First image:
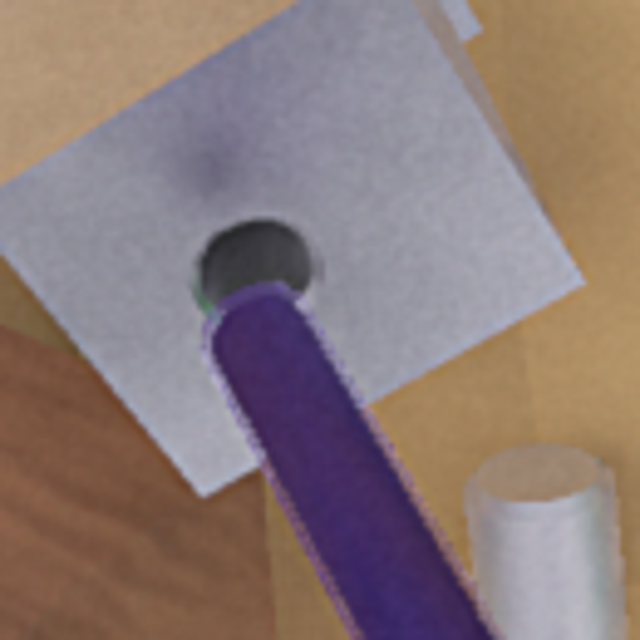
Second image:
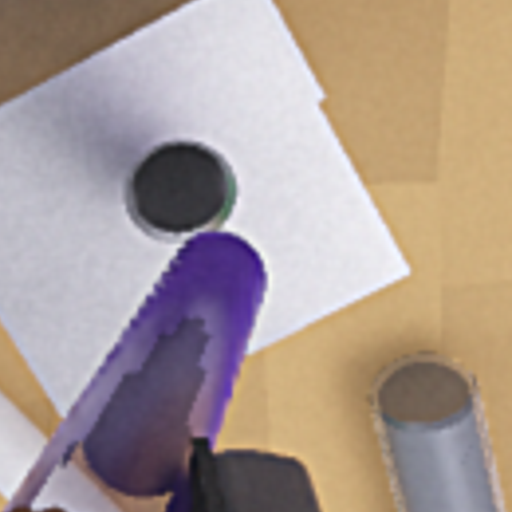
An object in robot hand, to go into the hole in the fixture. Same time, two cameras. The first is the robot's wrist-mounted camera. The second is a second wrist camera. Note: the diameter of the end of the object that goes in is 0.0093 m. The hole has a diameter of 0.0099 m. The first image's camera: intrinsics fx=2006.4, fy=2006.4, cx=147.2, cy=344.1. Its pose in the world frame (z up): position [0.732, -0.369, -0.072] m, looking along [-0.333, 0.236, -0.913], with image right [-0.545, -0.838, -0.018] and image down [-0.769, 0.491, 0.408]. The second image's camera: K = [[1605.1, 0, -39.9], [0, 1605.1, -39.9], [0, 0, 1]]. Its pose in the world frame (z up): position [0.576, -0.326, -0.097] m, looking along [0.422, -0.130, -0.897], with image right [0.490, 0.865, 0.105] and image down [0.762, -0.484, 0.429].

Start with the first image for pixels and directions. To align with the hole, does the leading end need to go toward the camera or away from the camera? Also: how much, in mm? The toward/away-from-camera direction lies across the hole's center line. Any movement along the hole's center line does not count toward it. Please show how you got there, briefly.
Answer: The first image: leading end at (250, 321), hole at (257, 276)
The second image: leading end at (219, 276), hole at (180, 192)
Let g be the gap along the axis, d the offset away from the first image's camera, and s the offset to the right in the first image
s ≈ -1.5 mm
In the first image it looks 3.3 mm out along the axis: 0.54 g + 0.84 d + 0.01 s = 3.3
In the second image it looks 8.6 mm out along the axis: 0.43 g - 0.89 d - 0.13 s = 8.6
Solving: g = 11.9 mm, d = -3.7 mm
Answer: Away, 3.7 mm
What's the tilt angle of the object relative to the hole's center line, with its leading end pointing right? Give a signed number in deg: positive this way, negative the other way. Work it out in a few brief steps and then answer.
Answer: Leading end at (250, 321)
30 mm back along its center line: (416, 618)
If it were straight, that would be at (309, 564)
The difference has a component of 92.4 px right
At about 14.68 px/mm, that's 92.4 / 14.68 = 6.3 mm
Its rear end leans asin(6.3 / 30) = 12° that way, so its leading end points left
Answer: -12
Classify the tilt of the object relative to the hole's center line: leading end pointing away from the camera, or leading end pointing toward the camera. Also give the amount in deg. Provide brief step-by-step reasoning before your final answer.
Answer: Leading end at (250, 321)
30 mm back along its center line: (416, 618)
If it were straight, that would be at (309, 564)
The difference has a component of 97.8 px away from the camera
At about 10.99 px/mm, that's 97.8 / 10.99 = 8.9 mm
Its rear end leans asin(8.9 / 30) = 17° that way, so its leading end points toward the camera
Answer: Toward, 17 deg
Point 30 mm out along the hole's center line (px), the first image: (312, 491)
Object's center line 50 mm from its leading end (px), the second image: (143, 431)
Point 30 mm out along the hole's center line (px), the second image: (230, 339)
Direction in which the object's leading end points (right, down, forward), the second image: [0.26, -0.01, 0.97]
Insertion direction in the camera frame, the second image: [-0.01, -0.27, 0.96]
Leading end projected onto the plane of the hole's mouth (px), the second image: (200, 222)
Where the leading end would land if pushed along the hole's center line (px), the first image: (231, 244)
